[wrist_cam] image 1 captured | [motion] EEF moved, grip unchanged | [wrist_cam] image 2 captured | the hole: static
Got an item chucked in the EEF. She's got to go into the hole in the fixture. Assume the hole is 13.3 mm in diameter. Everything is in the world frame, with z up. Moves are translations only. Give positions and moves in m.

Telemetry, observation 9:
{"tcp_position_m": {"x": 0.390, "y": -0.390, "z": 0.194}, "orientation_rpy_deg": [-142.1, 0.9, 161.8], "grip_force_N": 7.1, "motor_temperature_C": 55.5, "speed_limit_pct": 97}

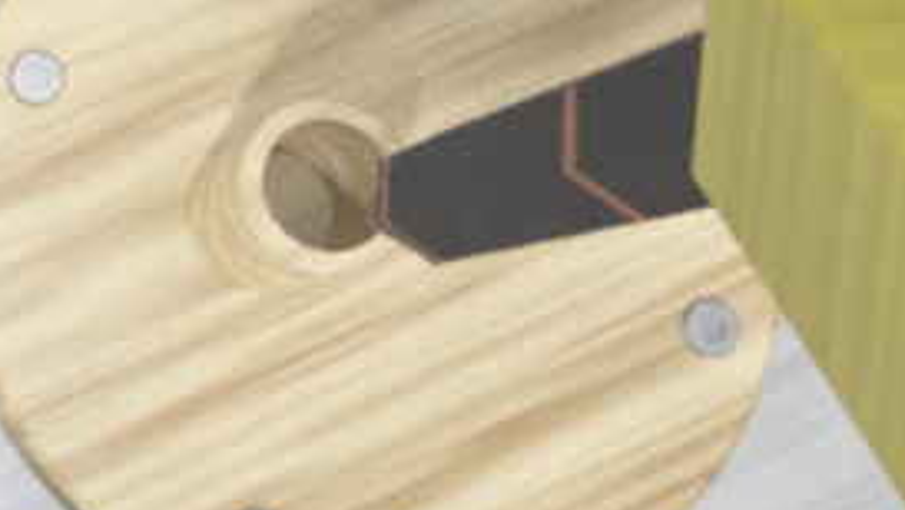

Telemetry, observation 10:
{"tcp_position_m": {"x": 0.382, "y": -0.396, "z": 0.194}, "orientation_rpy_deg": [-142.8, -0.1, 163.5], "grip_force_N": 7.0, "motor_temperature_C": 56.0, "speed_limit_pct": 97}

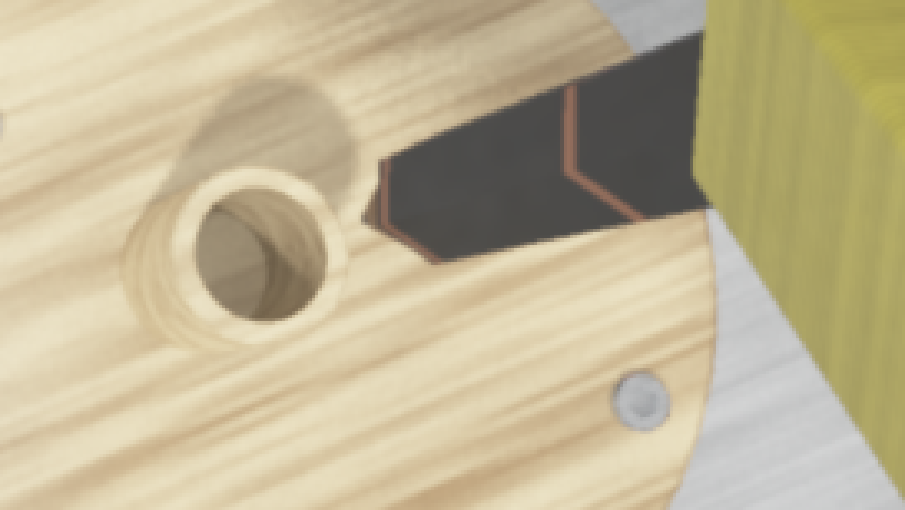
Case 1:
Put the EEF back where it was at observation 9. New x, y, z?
{"x": 0.390, "y": -0.390, "z": 0.194}
